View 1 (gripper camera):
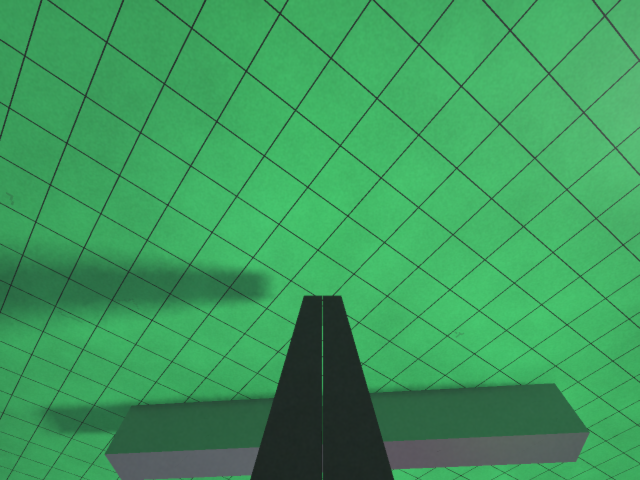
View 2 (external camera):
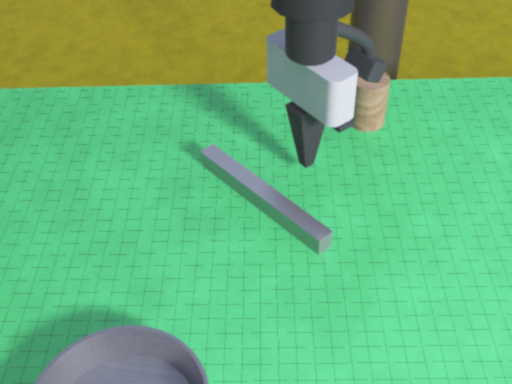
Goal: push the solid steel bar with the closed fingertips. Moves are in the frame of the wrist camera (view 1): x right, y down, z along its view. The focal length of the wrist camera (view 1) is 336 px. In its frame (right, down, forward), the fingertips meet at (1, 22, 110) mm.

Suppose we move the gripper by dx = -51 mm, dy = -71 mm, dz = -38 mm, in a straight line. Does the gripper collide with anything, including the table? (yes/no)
no

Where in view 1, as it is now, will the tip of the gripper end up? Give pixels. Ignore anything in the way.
(86, 12)
